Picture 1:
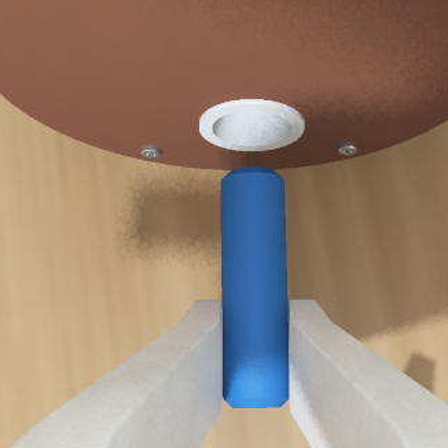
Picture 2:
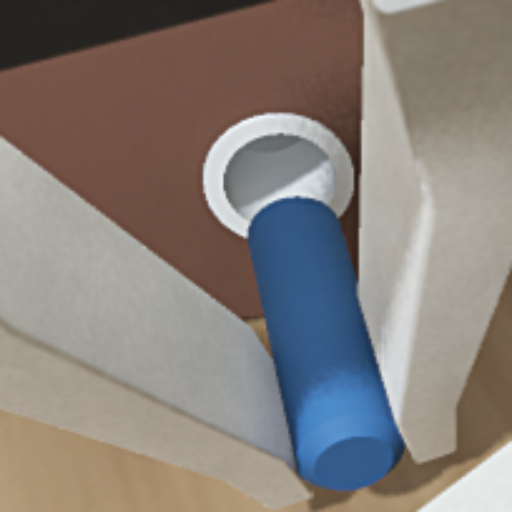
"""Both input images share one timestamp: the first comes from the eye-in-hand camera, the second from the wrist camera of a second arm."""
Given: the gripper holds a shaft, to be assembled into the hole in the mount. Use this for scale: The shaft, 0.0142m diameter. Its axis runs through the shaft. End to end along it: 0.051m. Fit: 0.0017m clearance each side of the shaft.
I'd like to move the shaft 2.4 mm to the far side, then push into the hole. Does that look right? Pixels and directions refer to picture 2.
Not yet. That move goes the wrong way. Tilt the shaft's tail end 5° to the near side, pivoting on its tip. Shift the shaft 2.4 mm to the near side. Then guide it straight in.
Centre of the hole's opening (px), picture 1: (251, 129)
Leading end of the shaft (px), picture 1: (252, 173)
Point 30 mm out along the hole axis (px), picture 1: (252, 260)
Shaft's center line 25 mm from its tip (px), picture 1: (254, 285)
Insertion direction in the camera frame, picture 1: [0.00, -0.97, 0.24]
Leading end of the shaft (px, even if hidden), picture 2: (292, 226)
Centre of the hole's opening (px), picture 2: (280, 182)
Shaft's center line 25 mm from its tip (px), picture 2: (319, 331)
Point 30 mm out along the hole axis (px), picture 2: (303, 289)
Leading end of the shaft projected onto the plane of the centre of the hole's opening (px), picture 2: (285, 194)
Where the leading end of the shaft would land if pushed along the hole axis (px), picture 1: (252, 134)
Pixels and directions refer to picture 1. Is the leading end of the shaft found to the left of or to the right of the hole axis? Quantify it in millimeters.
Right, 0.1 mm
